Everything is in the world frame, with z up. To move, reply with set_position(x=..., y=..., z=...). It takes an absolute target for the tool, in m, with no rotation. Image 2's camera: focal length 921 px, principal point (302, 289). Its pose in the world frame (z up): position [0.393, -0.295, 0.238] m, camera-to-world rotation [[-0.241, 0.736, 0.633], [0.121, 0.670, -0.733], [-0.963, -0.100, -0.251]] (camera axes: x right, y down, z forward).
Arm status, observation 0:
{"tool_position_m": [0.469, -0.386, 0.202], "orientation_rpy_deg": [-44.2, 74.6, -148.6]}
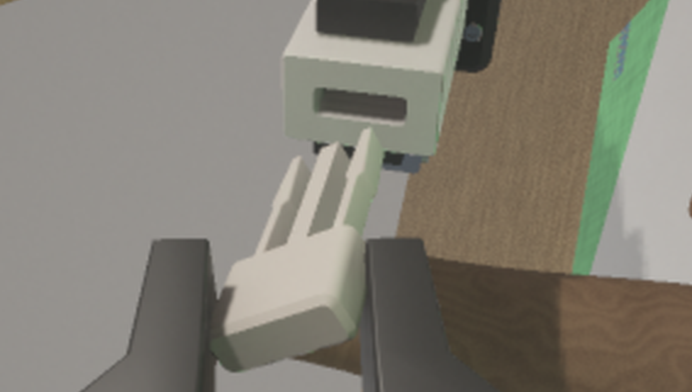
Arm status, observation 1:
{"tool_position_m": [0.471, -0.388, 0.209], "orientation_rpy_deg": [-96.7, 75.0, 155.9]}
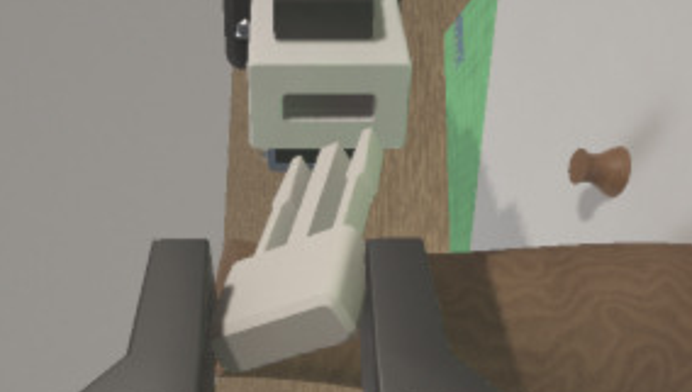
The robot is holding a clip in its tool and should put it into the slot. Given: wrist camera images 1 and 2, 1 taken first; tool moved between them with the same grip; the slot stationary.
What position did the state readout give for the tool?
[0.471, -0.388, 0.209]

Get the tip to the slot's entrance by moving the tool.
set_position(x=0.475, y=-0.411, z=0.206)

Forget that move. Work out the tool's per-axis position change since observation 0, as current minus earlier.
[0.002, -0.002, 0.007]

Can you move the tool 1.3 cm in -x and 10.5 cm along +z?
set_position(x=0.458, y=-0.388, z=0.314)
